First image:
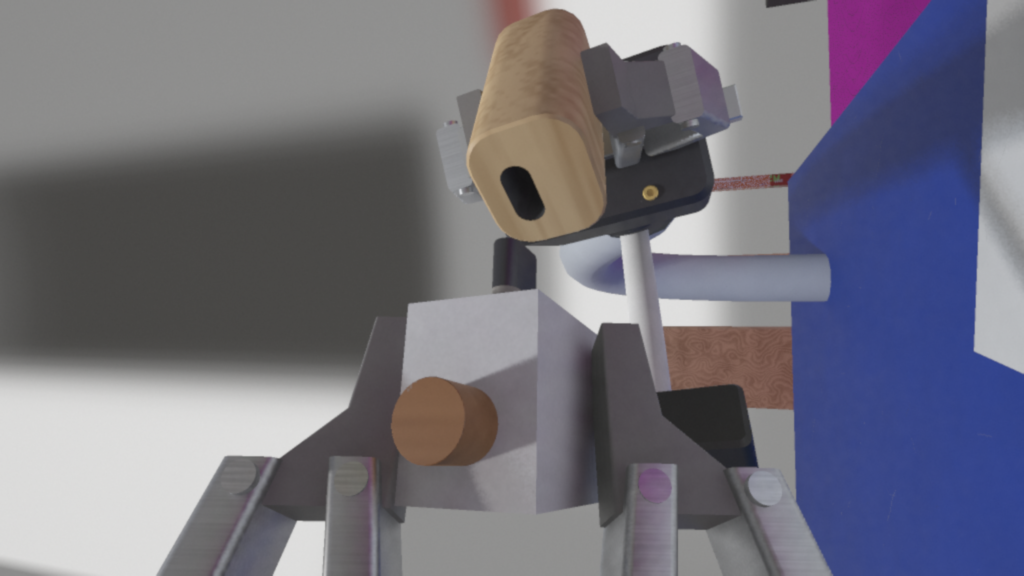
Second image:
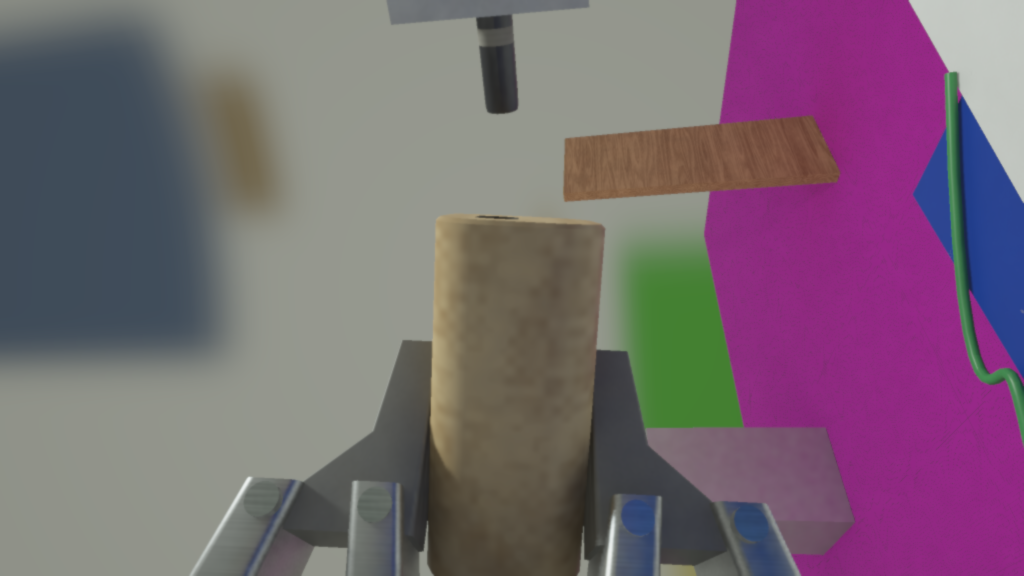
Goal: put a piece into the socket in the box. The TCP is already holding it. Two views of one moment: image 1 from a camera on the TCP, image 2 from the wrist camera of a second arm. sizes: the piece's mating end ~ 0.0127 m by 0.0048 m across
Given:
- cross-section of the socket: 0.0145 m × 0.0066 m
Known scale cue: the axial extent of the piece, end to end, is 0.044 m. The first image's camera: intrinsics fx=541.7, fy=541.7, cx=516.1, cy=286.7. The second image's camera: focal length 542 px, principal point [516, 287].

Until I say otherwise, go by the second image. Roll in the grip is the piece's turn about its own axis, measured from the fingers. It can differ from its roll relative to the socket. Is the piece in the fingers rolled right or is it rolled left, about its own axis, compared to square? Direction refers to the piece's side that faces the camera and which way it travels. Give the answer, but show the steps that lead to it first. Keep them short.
Across its leading end, its midline runs from [487, 103] to [517, 101]
Square in the fingers, that would run from [489, 101] to [516, 103]
So it's rolled about 25° right
Answer: Right
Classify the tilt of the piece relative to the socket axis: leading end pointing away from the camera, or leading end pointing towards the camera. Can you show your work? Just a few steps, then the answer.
If it were straight, the piece would be seen about 100° from end-on
It's seen about 75° from end-on
Its tail end leans 100 - 75 = 25° towards the camera, so its leading end points away from the camera
Answer: Away
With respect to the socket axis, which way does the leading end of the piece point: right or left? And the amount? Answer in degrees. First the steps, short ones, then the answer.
Leading end at [502, 102]
10 mm back along its center line: [496, 30]
If it were straight, that would be at [505, 32]
The difference has a component of 9.3 px left
At about 6.87 px/mm, that's 9.3 / 6.87 = 1.4 mm
Its tail end leans asin(1.4 / 10) = 8° that way, so its leading end points right
Answer: 8 degrees right
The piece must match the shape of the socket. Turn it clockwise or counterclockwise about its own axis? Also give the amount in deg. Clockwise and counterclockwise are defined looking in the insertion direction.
1 degree clockwise
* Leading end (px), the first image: [516, 249]
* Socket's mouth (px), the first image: [523, 194]
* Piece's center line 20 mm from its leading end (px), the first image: [513, 355]
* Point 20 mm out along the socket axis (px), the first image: [515, 259]
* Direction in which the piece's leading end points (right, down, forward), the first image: [0.02, -0.95, 0.31]
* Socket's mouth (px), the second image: [497, 217]
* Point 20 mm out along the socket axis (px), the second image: [503, 84]
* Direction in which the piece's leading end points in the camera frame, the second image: [0.08, 0.83, 0.56]
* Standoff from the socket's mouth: 17.4 mm
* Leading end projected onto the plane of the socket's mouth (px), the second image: [497, 217]
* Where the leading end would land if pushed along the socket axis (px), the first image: [522, 193]
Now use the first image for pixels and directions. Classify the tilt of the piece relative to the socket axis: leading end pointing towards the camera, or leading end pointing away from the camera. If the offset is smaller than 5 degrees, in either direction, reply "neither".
Towards
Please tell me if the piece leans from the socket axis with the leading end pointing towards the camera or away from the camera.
Towards
